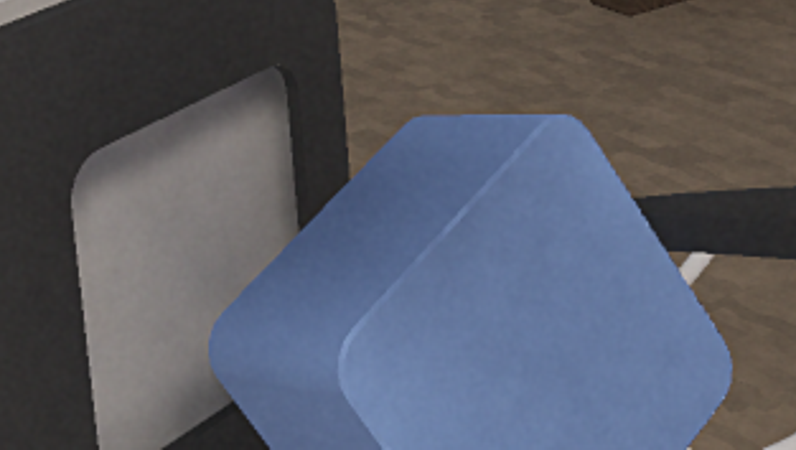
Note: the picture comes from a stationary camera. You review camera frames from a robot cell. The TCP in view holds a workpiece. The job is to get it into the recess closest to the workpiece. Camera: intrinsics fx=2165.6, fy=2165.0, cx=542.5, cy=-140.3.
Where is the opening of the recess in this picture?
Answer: [204, 266]

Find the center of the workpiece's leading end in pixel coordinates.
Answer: [409, 349]

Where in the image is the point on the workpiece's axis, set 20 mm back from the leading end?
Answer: [485, 359]

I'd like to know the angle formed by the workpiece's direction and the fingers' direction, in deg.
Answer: 0

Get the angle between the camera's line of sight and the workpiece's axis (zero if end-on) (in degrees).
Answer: 36

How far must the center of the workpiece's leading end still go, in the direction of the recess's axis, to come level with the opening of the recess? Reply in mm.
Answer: 42.5 mm

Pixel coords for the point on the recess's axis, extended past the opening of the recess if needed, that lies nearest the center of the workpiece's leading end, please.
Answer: [410, 312]

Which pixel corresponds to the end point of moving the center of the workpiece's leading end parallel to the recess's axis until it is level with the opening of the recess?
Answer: [203, 301]

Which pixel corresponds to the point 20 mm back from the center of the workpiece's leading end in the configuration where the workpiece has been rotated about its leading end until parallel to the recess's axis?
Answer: [515, 374]

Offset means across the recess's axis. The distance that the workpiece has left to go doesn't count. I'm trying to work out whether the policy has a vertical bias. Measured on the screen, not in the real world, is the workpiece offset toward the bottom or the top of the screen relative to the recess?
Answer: Bottom

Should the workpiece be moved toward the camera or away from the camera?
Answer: toward the camera

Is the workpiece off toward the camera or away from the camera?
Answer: away from the camera

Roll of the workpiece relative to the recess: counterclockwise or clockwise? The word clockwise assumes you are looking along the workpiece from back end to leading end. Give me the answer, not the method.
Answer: Counterclockwise

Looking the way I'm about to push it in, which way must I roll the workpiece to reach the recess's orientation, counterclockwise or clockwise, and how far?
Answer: Clockwise, 23°.

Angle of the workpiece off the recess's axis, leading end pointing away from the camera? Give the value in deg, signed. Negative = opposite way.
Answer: 21

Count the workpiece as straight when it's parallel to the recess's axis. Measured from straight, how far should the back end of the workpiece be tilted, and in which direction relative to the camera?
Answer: 21°, away from the camera
